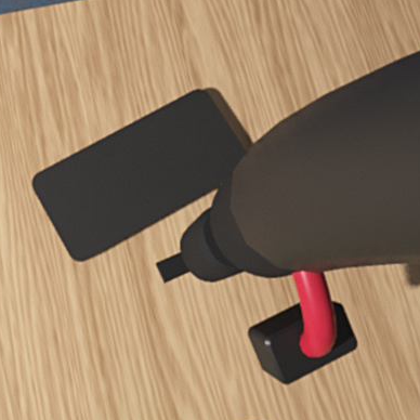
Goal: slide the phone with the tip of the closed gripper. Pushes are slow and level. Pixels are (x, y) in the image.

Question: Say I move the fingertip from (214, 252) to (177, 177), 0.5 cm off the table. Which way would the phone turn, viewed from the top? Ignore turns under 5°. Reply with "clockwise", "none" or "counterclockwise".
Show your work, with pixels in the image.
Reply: In the image, it goes mostly up.
The center of mass is at (141, 173).
The push's line passes right of the center of mass.
Pushing up, right of the center of mass, turns it counterclockwise.
Answer: counterclockwise
